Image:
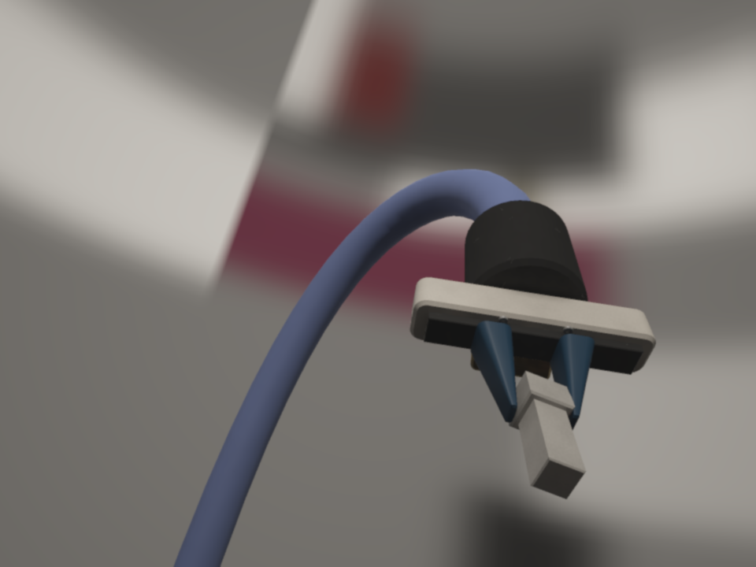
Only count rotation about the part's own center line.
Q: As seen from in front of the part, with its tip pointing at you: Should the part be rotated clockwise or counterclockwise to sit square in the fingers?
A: Counterclockwise

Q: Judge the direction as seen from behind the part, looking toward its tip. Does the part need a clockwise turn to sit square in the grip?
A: Yes

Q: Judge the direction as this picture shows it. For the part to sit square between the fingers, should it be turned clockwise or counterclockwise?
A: Counterclockwise

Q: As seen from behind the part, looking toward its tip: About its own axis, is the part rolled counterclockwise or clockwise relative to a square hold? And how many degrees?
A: 13 degrees counterclockwise

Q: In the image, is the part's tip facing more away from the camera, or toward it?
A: Toward
